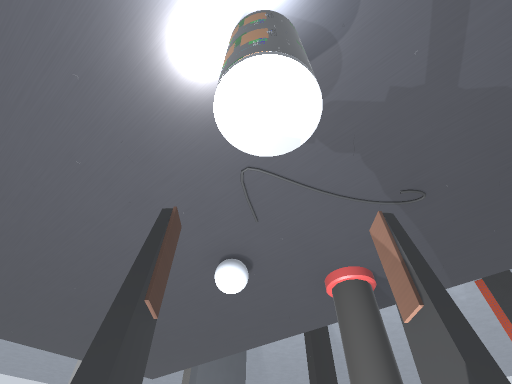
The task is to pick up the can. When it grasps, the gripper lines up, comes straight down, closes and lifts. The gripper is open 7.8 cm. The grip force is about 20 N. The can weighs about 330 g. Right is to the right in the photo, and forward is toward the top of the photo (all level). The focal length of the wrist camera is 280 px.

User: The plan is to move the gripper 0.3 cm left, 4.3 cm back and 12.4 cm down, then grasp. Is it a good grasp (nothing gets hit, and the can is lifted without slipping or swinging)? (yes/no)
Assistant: no
